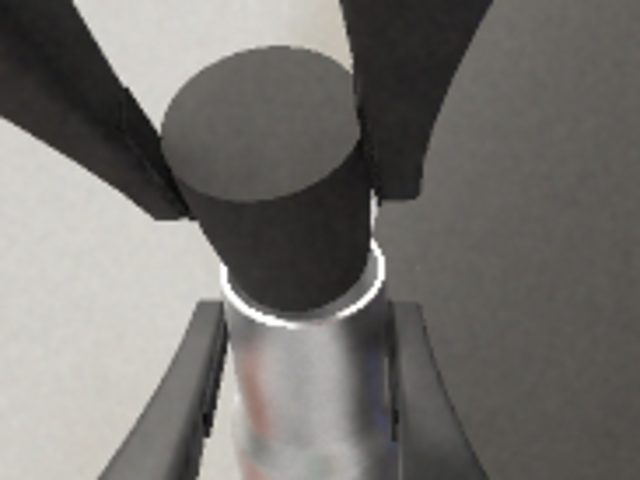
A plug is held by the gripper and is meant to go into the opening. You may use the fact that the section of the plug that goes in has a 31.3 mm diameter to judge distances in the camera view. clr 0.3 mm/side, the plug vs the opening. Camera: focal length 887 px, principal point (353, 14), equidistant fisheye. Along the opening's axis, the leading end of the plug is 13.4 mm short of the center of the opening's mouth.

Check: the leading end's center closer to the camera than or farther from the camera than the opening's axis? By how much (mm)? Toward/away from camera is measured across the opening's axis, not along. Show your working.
Leading end at (299, 251), opening at (302, 267)
Gap along the axis ≈ 13.4 mm
Pushed straight in, it lands at (303, 302)
Its miss has a component of 34.8 px closer to the camera
Scale that way ≈ 3.24 px/mm
Offset = 34.8 / 3.24 = 10.7 mm
Answer: 10.7 mm closer
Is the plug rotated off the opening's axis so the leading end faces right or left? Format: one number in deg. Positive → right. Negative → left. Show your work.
Leading end at (299, 251)
30 mm back along its center line: (270, 149)
If it were straight, that would be at (289, 116)
The difference has a component of 20.8 px left
At about 5.95 px/mm, that's 20.8 / 5.95 = 3.5 mm
Its rear end leans asin(3.5 / 30) = 7° that way, so its leading end points right
Answer: 7
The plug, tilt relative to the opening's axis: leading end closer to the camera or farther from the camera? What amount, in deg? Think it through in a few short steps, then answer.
If it were straight, the plug would be seen about 50° from end-on
It's seen about 35° from end-on
Its rear end leans 50 - 35 = 15° closer to the camera, so its leading end points farther from the camera
Answer: 15° farther
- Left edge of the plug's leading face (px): (230, 260)
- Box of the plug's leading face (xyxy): [230, 195, 370, 312]
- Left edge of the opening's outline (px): (226, 272)
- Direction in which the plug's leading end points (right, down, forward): [0.12, 0.75, 0.65]
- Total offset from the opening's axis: 10.7 mm
